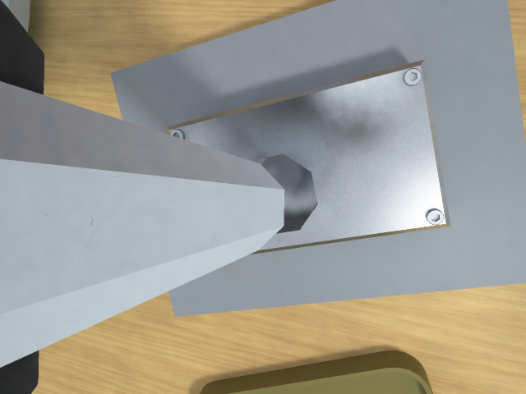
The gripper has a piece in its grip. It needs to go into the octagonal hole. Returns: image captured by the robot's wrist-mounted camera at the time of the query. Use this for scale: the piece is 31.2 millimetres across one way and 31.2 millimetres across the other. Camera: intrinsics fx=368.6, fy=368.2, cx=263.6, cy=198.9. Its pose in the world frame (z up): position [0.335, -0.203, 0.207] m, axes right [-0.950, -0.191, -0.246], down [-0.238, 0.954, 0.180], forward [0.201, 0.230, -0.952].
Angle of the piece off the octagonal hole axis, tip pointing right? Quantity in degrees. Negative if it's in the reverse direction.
2

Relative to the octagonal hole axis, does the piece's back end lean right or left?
Left

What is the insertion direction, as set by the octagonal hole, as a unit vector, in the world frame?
[0.00, 0.00, -1.00]

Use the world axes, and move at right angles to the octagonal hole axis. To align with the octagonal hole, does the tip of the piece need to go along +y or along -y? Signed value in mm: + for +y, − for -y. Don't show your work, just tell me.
-1.2

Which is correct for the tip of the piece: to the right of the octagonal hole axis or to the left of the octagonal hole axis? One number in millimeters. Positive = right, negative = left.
-6.6

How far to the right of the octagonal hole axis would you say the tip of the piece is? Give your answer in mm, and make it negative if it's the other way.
-6.6

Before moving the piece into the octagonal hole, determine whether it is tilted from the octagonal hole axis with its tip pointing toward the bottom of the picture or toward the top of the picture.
Down
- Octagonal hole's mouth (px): (276, 195)
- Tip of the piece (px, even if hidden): (243, 206)
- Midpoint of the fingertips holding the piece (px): (27, 218)
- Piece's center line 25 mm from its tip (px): (216, 208)
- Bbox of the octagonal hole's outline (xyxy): [238, 154, 316, 233]
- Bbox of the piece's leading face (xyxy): [207, 167, 281, 246]
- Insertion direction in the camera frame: [0.25, -0.18, 0.95]
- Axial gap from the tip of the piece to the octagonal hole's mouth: 26.3 mm
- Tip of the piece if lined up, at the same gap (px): (260, 207)
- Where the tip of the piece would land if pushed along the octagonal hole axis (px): (261, 194)
